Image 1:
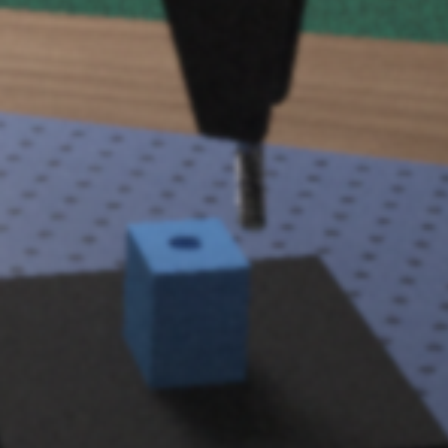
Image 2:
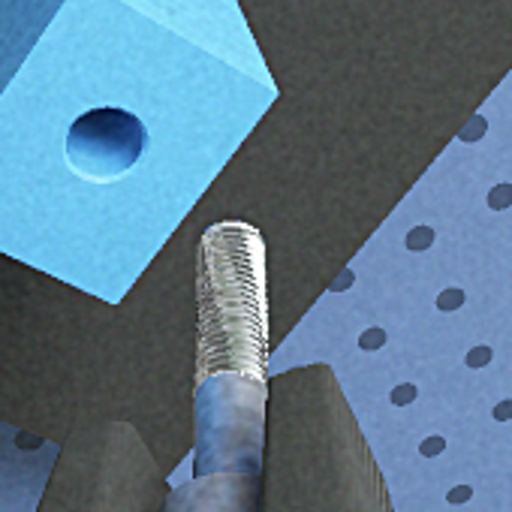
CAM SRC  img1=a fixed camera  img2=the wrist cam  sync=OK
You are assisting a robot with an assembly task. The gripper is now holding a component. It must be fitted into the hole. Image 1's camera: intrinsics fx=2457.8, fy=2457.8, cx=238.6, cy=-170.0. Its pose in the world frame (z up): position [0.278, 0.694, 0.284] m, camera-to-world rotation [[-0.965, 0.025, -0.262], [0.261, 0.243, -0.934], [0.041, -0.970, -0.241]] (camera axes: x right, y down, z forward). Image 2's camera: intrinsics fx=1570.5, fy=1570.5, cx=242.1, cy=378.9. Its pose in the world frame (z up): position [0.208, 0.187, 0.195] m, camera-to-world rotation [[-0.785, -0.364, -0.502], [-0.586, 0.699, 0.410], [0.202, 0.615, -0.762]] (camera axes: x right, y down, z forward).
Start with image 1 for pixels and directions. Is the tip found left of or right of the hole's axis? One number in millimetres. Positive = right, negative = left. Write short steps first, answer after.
Tip at [252, 224], hole at [186, 243]
Gap along the axis ≈ 3.6 mm
Pushed straight in, it lands at [251, 241]
Its miss has a component of 65.5 px right
Scale that way ≈ 4.8 px/mm
Offset = 65.5 / 4.8 = 13.6 mm
So: 13.6
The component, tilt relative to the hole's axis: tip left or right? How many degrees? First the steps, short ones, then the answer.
Tip at [252, 224]
10 mm back along its center line: [251, 184]
If it were straight, that would be at [254, 179]
The difference has a component of 3.2 px left
At about 4.83 px/mm, that's 3.2 / 4.83 = 0.7 mm
Its tail end leans asin(0.7 / 10) = 4° that way, so its tip points right
So: 4° right
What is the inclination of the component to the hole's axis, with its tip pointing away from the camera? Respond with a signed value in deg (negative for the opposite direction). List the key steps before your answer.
If it were straight, the component would be seen about 67° from end-on
It's seen about 56° from end-on
Its tail end leans 67 - 56 = 11° closer to the camera, so its tip points farther from the camera
So: 11
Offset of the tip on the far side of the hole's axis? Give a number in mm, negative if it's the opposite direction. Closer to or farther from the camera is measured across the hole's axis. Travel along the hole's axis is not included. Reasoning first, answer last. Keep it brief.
Image 1: tip at [252, 224], hole at [186, 243]
Image 2: tip at [231, 246], hole at [105, 145]
Let g be the gap along the axis, d the offset away from image 1's camera, and s the offset to the right in image 1
s ≈ 13.6 mm
In image 1 it looks 4.2 mm out along the axis: 0.92 g + 0.4 d - 0.01 s = 4.2
In image 2 it looks 8.4 mm across the axis (right is positive): 0.89 d + 0.46 s = 8.4
Solving: g = 3.7 mm, d = 2.4 mm
So: 2.4
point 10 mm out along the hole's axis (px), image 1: [187, 198]
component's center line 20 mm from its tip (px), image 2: [231, 402]
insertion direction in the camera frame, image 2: [-0.20, -0.62, 0.76]
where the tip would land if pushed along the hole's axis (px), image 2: [223, 223]
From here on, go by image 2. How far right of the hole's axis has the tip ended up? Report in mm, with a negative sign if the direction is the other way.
7.8
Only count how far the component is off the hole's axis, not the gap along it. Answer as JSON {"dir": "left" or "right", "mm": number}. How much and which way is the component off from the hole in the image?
{"dir": "right", "mm": 7.8}
